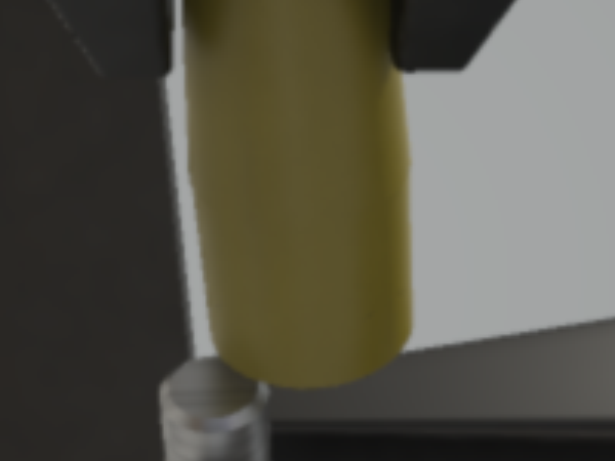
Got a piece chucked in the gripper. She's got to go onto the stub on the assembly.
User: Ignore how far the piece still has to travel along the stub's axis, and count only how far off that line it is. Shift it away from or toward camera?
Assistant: Toward
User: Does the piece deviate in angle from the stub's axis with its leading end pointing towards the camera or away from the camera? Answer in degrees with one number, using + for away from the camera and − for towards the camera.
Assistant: -4
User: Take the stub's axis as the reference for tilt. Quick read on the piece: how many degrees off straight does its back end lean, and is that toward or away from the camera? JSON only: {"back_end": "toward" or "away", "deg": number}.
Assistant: {"back_end": "away", "deg": 4}
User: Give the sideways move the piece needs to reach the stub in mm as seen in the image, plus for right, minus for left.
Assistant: -8 mm
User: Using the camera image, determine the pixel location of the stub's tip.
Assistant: (213, 386)
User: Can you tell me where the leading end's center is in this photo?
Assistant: (311, 324)
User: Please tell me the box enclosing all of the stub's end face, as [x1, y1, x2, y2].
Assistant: [168, 355, 258, 418]
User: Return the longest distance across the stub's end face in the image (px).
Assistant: 90 px
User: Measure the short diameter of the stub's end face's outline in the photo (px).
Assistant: 62 px
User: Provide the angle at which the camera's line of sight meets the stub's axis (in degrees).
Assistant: 46°
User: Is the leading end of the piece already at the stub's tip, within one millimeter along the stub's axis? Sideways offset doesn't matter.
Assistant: Yes
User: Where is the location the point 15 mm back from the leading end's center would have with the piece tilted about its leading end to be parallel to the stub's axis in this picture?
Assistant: (309, 181)
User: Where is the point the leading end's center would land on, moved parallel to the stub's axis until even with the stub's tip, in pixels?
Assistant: (311, 331)
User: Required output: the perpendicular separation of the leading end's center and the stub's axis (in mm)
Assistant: 10 mm
